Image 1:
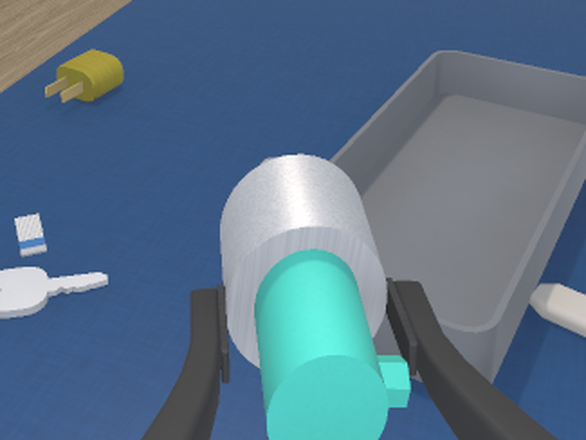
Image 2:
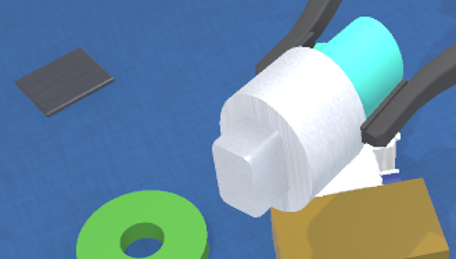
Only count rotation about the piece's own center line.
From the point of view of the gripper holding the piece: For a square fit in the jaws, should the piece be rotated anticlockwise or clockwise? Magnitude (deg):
6° anticlockwise
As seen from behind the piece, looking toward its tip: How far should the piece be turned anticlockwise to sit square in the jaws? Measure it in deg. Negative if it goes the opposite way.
6
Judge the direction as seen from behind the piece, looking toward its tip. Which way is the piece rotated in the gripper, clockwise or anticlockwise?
clockwise
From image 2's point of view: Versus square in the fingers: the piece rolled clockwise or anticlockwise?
anticlockwise
